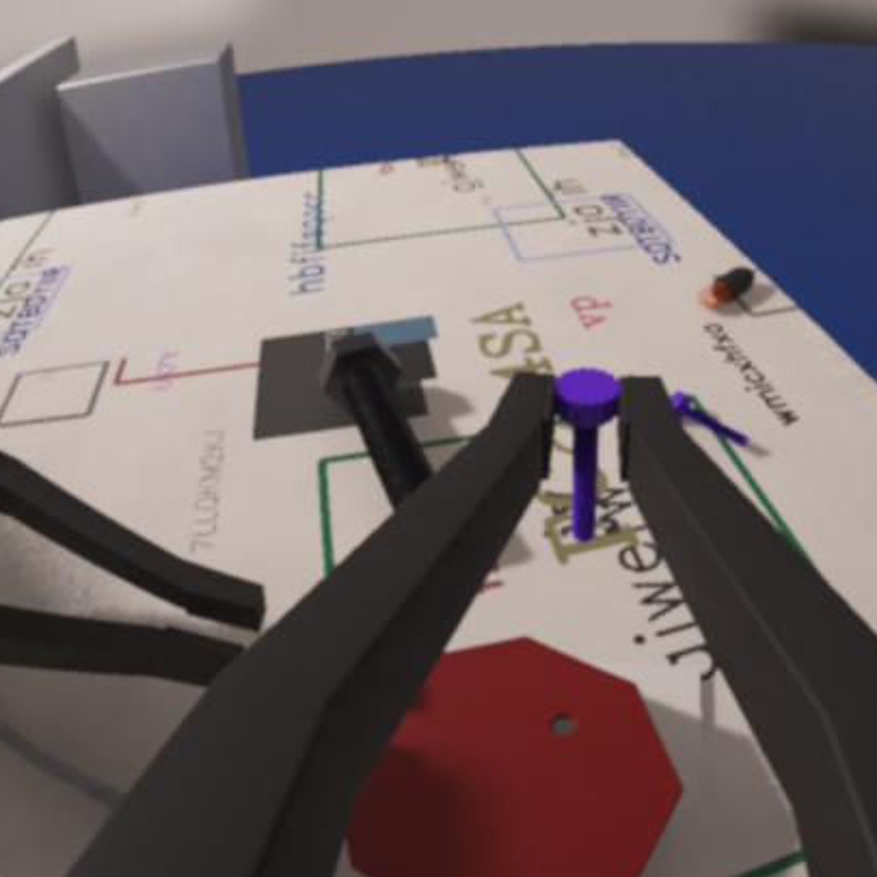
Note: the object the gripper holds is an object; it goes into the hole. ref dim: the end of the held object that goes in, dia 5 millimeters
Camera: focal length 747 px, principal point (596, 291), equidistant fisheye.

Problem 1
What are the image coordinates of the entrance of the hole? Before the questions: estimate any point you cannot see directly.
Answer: (563, 724)
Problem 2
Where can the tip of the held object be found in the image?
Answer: (583, 534)
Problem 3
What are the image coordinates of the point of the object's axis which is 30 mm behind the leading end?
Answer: (586, 418)
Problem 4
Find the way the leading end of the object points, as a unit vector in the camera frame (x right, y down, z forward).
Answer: [-0.03, 0.89, 0.45]
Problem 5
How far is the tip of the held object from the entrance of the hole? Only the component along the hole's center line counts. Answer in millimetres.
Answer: 60 mm
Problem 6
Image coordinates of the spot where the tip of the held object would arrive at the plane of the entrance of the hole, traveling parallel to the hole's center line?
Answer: (579, 680)
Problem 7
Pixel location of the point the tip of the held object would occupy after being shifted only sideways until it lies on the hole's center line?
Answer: (563, 586)
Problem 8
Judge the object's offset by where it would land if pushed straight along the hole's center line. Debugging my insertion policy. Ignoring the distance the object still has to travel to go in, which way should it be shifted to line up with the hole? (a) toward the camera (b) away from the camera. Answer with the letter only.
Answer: a
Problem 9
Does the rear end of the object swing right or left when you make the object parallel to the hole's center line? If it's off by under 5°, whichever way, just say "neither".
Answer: neither
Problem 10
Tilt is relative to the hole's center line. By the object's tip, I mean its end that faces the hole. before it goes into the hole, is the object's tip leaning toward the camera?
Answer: yes
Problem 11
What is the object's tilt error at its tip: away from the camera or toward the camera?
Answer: The tip is off by 3° toward the camera.
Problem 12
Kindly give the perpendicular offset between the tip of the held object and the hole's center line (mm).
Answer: 14 mm
